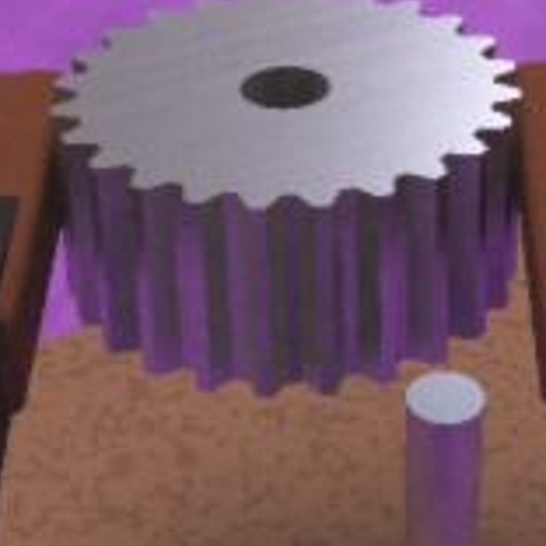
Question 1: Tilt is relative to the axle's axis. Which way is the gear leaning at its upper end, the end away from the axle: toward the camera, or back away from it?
Back away from it

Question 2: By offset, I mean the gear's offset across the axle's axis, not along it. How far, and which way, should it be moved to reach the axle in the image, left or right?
10.1 mm right

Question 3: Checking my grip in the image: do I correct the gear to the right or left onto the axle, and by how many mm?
Right, 10.1 mm

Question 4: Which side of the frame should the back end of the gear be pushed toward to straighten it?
Right

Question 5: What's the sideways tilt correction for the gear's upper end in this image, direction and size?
Right, 2°
